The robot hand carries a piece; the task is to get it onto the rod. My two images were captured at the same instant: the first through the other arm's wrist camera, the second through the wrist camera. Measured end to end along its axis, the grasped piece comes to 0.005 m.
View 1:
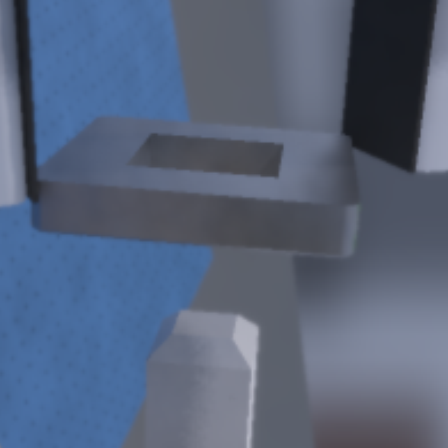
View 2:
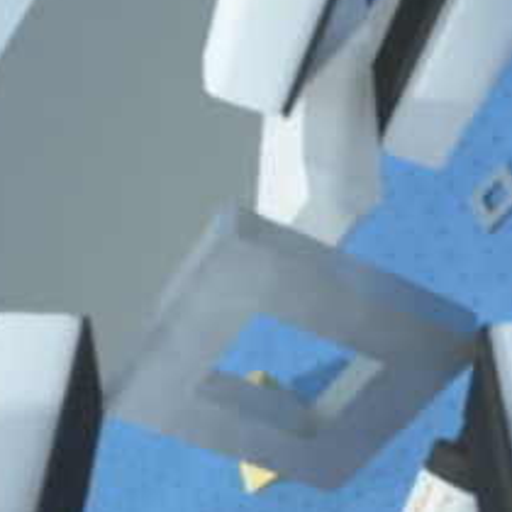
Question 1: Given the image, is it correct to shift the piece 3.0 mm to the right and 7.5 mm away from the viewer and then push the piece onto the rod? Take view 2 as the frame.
No. That move goes the wrong way. Shift the piece 3.0 mm to the right and 7.5 mm toward the viewer. Then slide it straight on.

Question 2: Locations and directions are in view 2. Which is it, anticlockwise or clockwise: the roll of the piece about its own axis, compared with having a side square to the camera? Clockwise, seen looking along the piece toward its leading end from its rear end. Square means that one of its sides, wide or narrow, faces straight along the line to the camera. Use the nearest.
clockwise

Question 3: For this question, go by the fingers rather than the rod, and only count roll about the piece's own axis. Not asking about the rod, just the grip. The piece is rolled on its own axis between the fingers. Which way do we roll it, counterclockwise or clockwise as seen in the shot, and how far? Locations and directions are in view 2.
Counterclockwise, 29°
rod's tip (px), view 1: (205, 323)
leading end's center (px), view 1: (207, 200)
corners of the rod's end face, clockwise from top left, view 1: (180, 309), (237, 314), (232, 338), (171, 333)
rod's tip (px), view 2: (318, 225)
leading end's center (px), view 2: (287, 344)
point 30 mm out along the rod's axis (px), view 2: (319, 479)
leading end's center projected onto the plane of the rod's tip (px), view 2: (289, 277)
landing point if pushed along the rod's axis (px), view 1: (204, 291)
